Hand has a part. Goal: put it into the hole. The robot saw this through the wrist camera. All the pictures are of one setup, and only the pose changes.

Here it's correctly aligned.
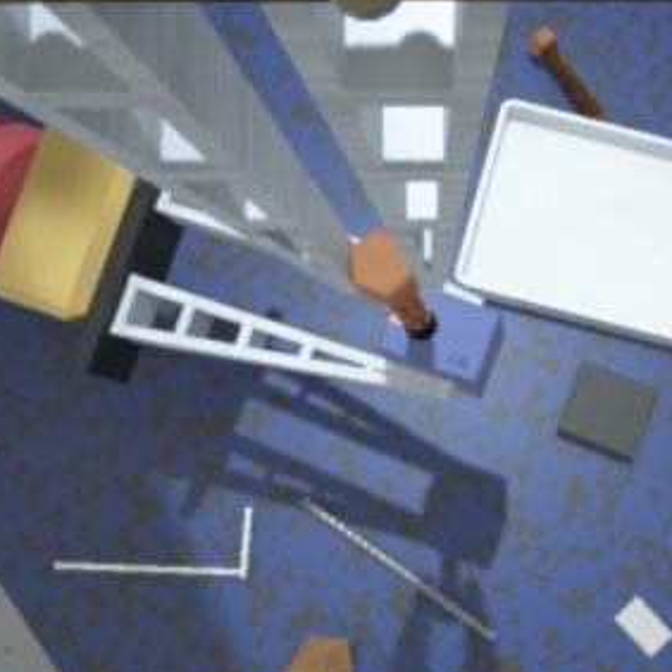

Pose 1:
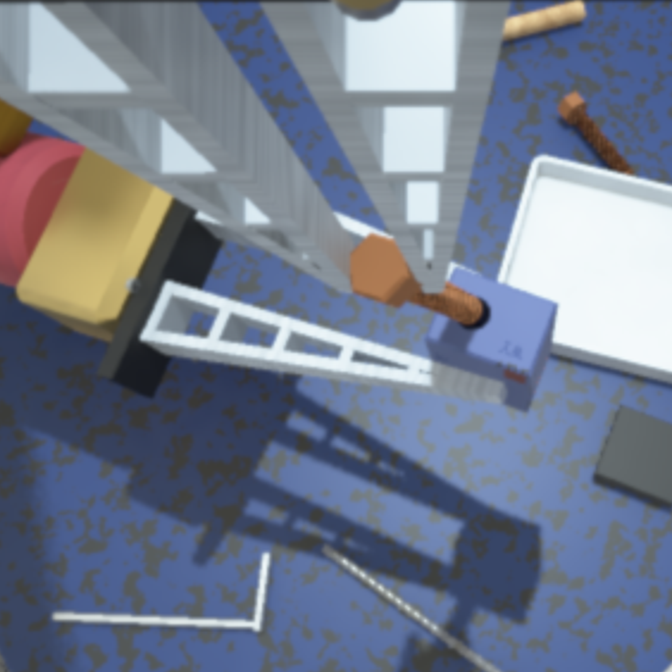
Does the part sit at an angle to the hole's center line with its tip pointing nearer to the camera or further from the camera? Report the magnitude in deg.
8 degrees further
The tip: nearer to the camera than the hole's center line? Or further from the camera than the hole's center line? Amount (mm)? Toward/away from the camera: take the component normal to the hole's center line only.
0.9 mm further
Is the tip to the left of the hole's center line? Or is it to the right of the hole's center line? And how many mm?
1.2 mm left
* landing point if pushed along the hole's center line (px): (468, 310)

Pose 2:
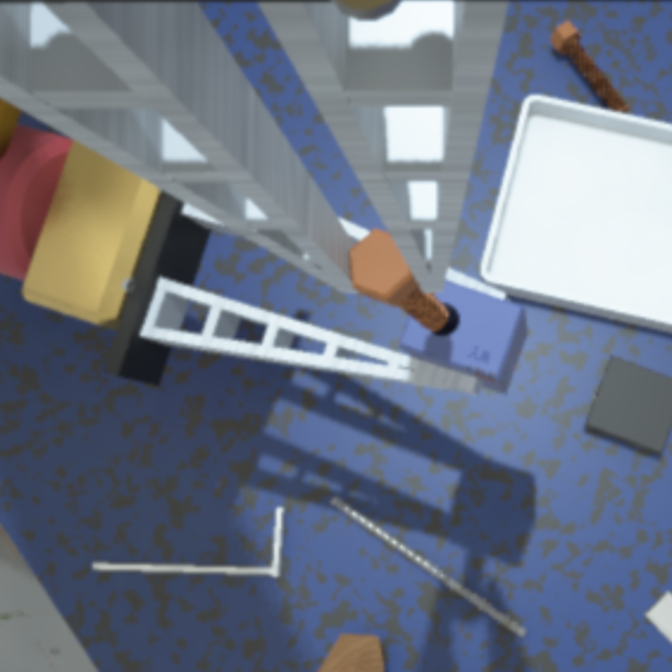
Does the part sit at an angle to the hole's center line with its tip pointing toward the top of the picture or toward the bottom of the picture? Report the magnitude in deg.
0 degrees
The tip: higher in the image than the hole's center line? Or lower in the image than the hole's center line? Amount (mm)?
1.2 mm lower
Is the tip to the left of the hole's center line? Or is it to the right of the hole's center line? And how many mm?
1.1 mm left
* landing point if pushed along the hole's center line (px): (439, 324)

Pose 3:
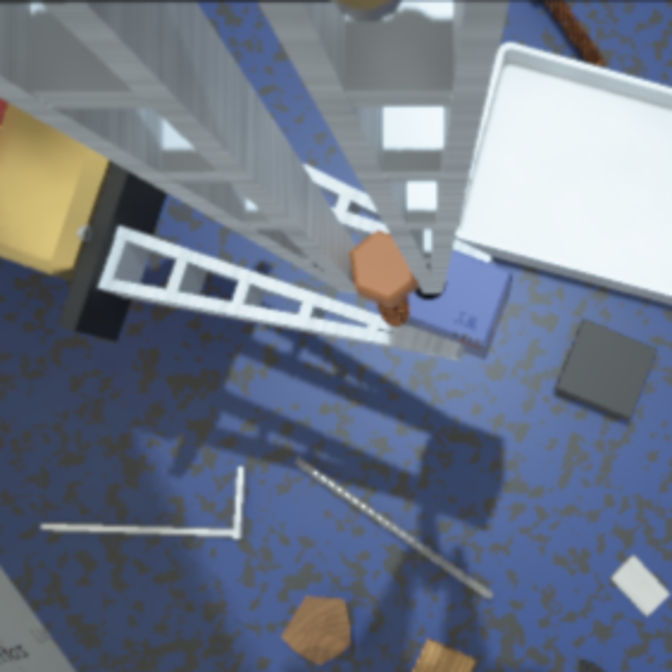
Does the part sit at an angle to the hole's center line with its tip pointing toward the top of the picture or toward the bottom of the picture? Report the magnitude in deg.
2 degrees down
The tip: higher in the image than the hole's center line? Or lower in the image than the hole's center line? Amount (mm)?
8.5 mm lower
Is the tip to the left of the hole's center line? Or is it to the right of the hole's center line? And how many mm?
8.5 mm left
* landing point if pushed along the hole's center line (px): (397, 314)

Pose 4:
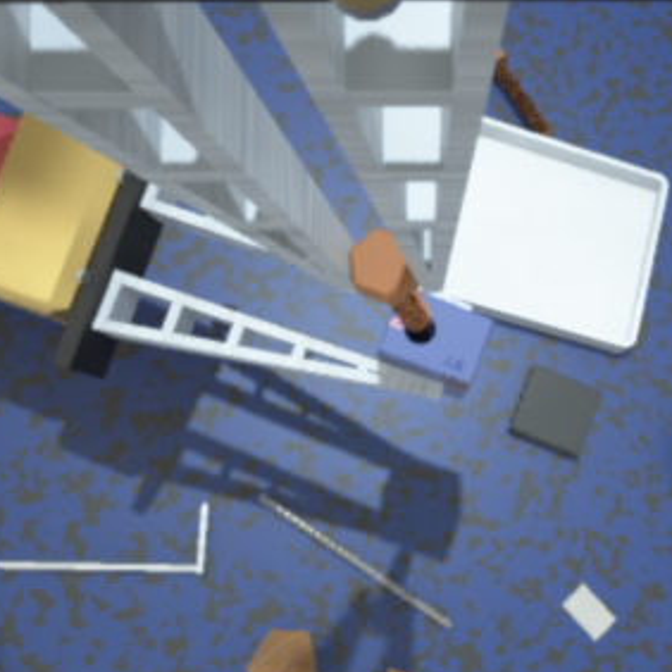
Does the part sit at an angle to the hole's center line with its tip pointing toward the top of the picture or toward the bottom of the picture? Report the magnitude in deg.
0 degrees
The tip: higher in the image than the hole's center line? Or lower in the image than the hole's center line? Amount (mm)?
1.2 mm lower
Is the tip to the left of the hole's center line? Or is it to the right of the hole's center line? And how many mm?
1.6 mm left
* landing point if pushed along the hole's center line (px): (414, 332)

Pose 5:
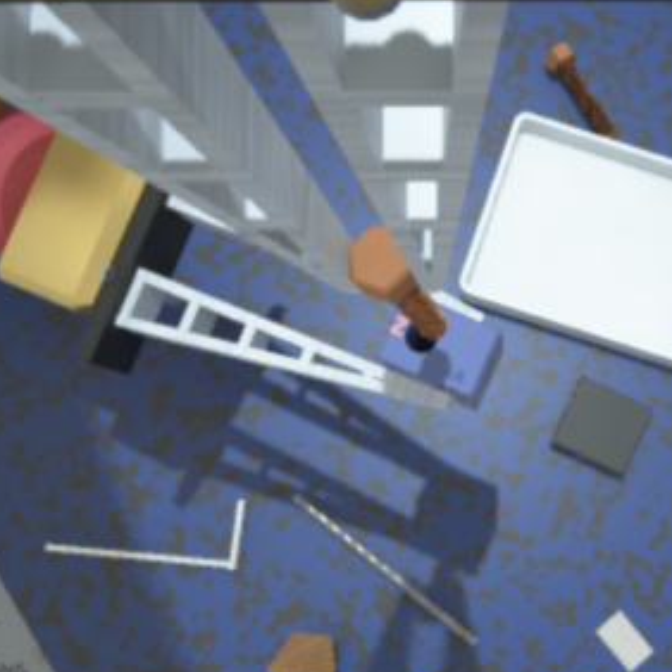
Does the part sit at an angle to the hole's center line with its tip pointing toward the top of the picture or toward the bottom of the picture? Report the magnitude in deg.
4 degrees down
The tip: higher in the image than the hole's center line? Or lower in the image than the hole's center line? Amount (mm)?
0.4 mm higher
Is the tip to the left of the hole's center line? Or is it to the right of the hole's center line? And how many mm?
5.1 mm right
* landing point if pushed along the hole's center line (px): (439, 335)

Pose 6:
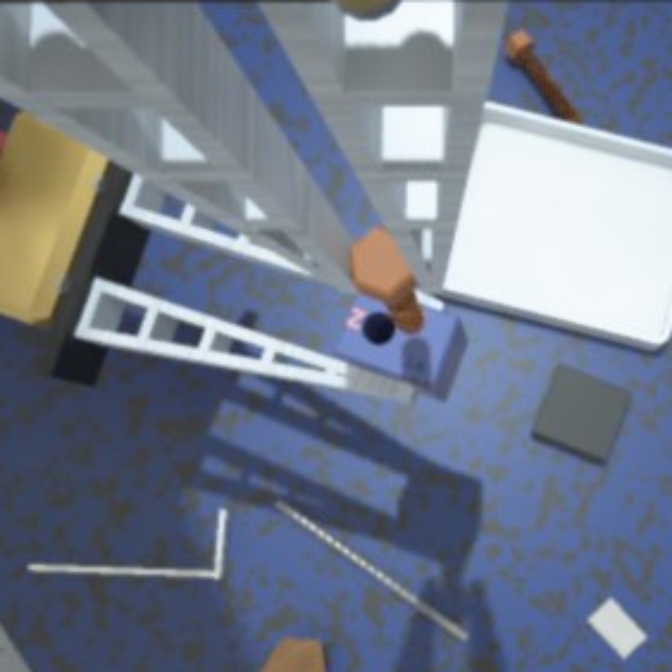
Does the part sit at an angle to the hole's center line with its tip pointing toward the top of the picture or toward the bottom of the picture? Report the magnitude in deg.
2 degrees down
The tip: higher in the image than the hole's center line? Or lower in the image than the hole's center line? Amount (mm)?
0.2 mm lower
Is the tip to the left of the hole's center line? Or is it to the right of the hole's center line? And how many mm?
10.6 mm right
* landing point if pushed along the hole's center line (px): (416, 328)

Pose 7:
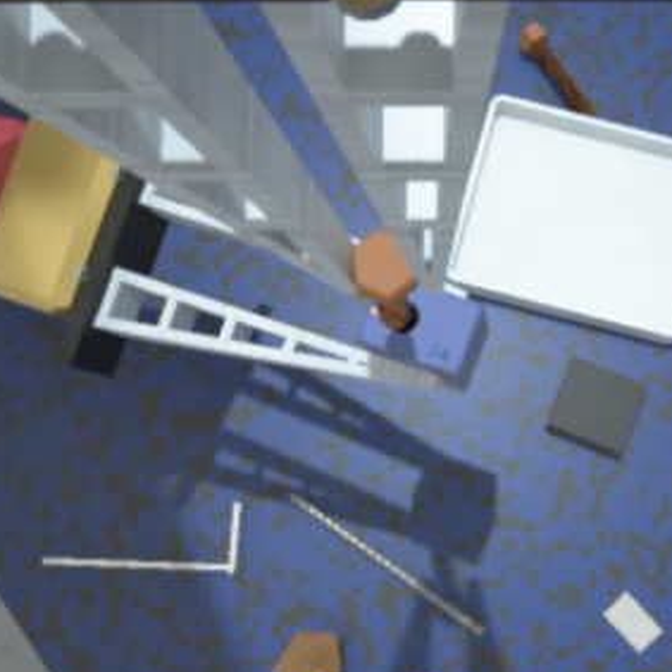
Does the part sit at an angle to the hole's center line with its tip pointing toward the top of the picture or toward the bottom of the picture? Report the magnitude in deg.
1 degree up
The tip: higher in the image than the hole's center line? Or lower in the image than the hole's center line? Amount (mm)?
1.8 mm lower
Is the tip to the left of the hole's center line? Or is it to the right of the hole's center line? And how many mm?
0.7 mm left
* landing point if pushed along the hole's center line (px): (399, 322)
